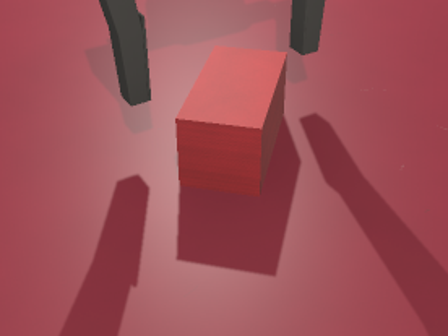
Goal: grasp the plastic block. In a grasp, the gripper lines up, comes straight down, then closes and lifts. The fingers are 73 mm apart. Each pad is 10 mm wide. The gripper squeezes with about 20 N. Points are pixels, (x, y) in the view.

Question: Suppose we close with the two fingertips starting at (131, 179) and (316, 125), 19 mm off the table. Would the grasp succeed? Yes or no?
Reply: No
